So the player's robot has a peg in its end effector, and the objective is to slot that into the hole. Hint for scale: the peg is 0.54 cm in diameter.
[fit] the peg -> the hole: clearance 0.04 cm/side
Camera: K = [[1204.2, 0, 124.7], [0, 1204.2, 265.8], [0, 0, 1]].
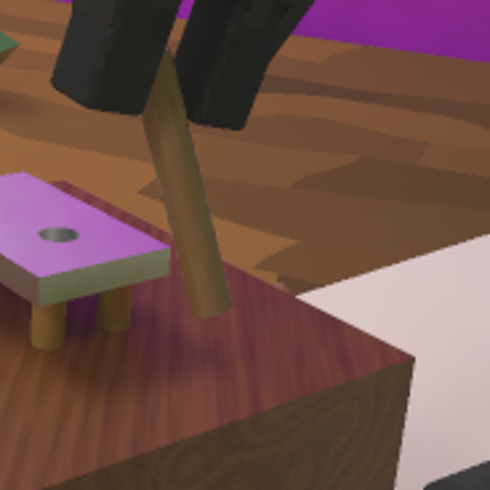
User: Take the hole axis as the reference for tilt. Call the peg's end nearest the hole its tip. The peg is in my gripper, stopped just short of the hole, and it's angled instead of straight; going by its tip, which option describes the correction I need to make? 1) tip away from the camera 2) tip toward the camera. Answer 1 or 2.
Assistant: 2
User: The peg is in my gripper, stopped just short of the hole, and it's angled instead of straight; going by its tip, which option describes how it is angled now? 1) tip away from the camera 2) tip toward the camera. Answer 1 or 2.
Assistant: 1
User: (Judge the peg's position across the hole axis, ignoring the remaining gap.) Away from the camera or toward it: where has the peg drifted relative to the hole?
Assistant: Toward it
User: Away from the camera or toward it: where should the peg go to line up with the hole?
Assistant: Away from it
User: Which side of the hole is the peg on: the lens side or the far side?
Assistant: the lens side
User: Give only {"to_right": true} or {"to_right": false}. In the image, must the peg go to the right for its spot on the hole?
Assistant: {"to_right": false}
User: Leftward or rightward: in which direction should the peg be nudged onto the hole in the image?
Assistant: Leftward
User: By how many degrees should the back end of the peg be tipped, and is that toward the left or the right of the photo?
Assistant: 17.3°, toward the right.
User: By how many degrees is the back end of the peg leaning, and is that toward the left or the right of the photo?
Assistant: 17.3°, toward the left.
